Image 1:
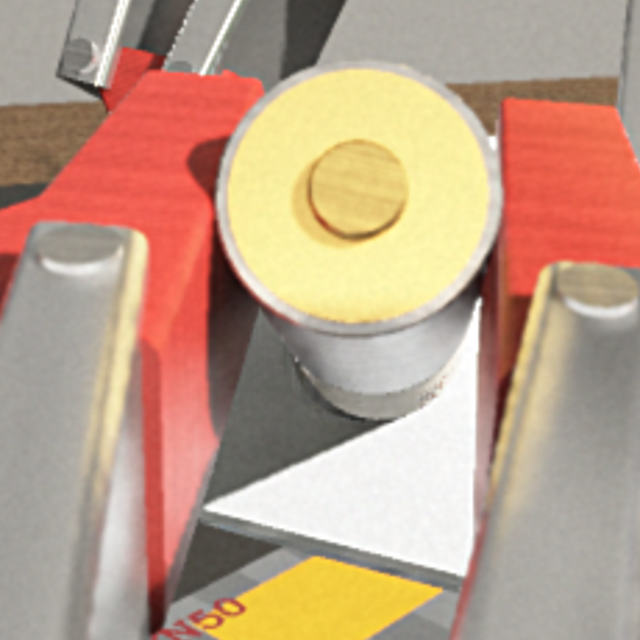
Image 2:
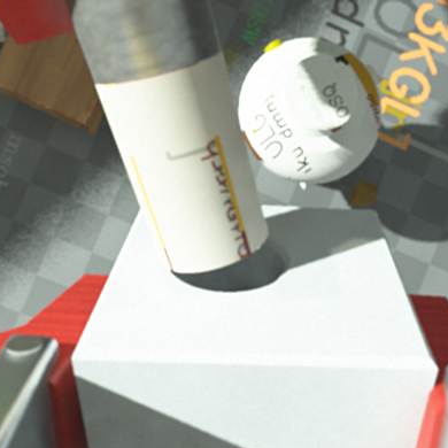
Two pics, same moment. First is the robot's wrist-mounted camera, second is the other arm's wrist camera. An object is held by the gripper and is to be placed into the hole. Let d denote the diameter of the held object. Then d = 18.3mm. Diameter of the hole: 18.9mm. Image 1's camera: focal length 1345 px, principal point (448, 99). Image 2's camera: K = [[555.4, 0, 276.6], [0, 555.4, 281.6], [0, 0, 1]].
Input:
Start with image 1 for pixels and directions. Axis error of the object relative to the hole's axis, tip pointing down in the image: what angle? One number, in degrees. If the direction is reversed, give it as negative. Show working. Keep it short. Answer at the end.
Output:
Tip at (382, 334)
50 mm back along its center line: (366, 240)
If it were straight, that would be at (205, 178)
The difference has a component of 67.1 px down in the image
At about 12.63 px/mm, that's 67.1 / 12.63 = 5.3 mm
Its rear end leans asin(5.3 / 50) = 6° that way, so its tip points up in the image
=> -6
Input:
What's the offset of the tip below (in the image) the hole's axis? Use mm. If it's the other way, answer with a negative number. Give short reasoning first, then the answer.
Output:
Tip at (382, 334), hole at (368, 333)
Gap along the axis ≈ 2.4 mm
Pushed straight in, it lands at (387, 339)
Its miss has a component of 6.6 px down in the image
Scale that way ≈ 8.87 px/mm
Offset = 6.6 / 8.87 = 0.7 mm
=> +0.7
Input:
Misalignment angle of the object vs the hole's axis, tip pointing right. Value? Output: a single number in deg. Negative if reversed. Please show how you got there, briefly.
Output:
Tip at (382, 334)
50 mm back along its center line: (366, 240)
If it were straight, that would be at (205, 178)
The difference has a component of 156.8 px right
At about 12.67 px/mm, that's 156.8 / 12.67 = 12.4 mm
Its rear end leans asin(12.4 / 50) = 14° that way, so its tip points left
=> -14
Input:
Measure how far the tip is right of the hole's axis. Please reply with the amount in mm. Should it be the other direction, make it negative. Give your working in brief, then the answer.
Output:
Tip at (382, 334), hole at (368, 333)
Gap along the axis ≈ 2.4 mm
Pushed straight in, it lands at (387, 339)
Its miss has a component of 19.4 px right
Scale that way ≈ 8.68 px/mm
Offset = 19.4 / 8.68 = 2.2 mm
=> +2.2
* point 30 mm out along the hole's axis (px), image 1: (277, 255)
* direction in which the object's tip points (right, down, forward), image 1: [-0.02, 0.30, 0.95]
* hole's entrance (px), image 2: (229, 259)
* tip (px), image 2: (215, 245)
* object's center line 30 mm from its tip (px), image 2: (156, 57)
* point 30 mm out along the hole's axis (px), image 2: (229, 72)
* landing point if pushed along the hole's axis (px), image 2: (215, 258)
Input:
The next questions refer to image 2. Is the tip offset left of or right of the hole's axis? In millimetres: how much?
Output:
left, 2.3 mm
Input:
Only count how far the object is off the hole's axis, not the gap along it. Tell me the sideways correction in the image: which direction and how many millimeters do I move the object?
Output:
Right, 2.3 mm
